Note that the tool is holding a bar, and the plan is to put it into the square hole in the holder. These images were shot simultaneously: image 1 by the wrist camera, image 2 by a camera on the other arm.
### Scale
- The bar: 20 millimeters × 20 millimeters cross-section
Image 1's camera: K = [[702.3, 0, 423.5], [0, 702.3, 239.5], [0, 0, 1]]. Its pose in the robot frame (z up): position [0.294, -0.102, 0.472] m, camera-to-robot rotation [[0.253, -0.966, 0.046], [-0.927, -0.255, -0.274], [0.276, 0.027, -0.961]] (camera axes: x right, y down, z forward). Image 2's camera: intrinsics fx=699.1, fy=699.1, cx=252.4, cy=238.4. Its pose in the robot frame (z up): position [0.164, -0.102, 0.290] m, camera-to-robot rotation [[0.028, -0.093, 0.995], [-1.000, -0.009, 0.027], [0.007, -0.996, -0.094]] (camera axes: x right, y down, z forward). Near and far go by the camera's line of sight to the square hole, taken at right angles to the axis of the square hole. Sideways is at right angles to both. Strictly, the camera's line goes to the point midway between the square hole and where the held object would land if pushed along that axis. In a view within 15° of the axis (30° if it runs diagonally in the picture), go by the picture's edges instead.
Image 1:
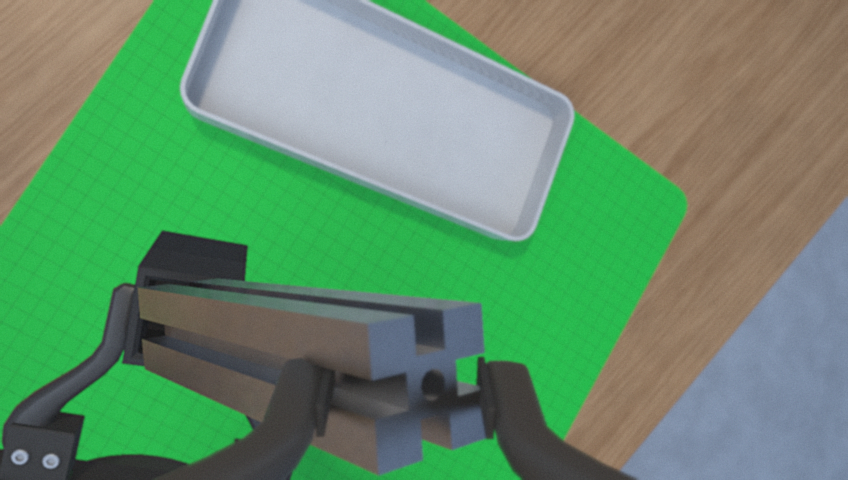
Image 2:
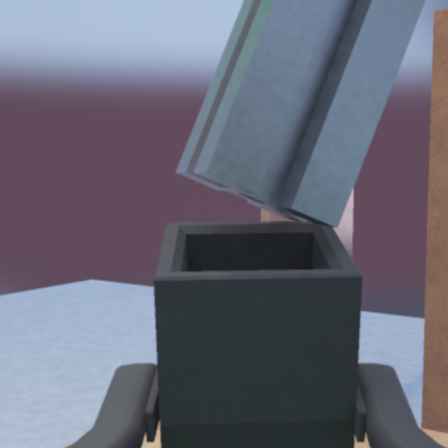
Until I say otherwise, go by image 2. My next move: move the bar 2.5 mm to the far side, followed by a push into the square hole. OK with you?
No. That move goes the wrong way. Swing the bar's tail end 21° left and 18° to the near side, pivoting on its tip. Turn it 12° clockwise, as seen from its tail end. Move the bar 2.5 mm to the near side. Then guide it straight in.
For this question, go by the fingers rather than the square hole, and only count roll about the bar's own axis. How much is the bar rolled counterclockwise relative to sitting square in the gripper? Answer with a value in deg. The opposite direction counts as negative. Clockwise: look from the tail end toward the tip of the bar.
6
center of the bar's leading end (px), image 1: [182, 322]
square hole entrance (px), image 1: [183, 323]
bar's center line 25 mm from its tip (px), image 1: [220, 331]
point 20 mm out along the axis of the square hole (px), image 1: [174, 351]
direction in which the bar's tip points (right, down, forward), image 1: [-0.62, 0.01, 0.79]
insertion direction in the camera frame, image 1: [-0.22, -0.22, 0.95]
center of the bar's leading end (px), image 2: [251, 198]
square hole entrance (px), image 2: [253, 244]
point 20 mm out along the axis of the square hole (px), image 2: [253, 105]
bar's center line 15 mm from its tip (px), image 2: [288, 103]
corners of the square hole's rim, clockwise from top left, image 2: [186, 227], [313, 225], [333, 266], [179, 268]
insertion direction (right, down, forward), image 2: [0.00, 0.96, 0.29]
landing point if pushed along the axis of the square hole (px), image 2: [251, 240]
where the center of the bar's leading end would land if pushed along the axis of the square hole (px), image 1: [184, 314]
